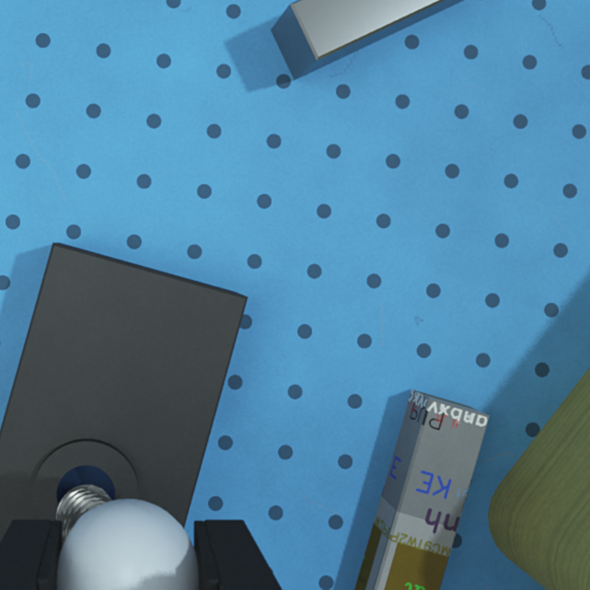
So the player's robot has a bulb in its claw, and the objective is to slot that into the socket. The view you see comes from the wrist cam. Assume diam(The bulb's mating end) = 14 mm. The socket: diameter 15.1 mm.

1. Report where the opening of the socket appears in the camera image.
(85, 494)
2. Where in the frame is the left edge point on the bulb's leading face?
(55, 513)
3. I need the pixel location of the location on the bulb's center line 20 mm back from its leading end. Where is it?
(110, 551)
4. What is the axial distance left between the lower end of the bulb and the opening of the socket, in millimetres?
13
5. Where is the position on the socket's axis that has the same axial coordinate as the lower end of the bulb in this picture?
(83, 516)
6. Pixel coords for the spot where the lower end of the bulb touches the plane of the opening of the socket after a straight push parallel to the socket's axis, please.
(85, 490)
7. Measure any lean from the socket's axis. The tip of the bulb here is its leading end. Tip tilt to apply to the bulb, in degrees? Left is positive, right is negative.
-18.7°
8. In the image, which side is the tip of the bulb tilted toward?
Left
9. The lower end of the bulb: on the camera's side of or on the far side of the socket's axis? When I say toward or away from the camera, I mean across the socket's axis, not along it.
Camera's side
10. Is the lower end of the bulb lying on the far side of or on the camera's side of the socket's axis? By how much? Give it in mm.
1 mm to the camera's side
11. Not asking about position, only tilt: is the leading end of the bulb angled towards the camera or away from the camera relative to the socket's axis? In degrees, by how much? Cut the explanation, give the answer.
2.4° away
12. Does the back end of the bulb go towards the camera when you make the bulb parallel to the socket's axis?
No
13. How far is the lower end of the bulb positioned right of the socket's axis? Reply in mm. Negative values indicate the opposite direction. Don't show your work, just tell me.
0
